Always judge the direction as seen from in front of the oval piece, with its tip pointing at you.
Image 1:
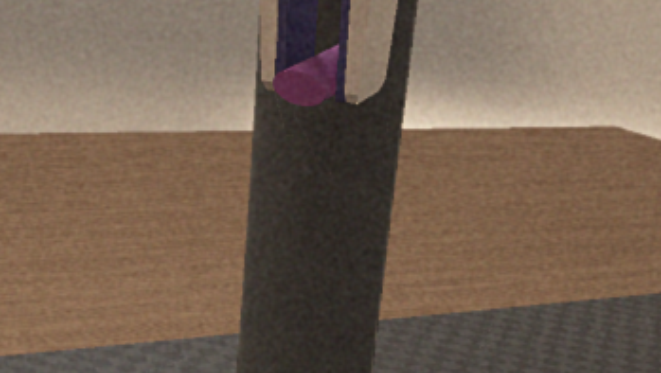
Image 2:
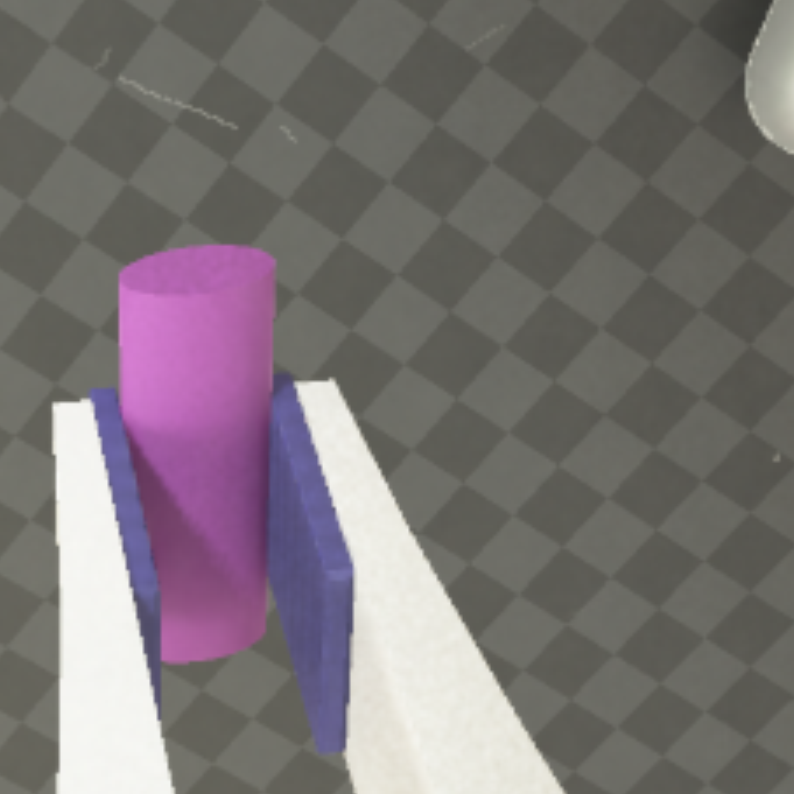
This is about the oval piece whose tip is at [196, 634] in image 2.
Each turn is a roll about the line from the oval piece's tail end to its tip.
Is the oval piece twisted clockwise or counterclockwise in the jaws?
clockwise
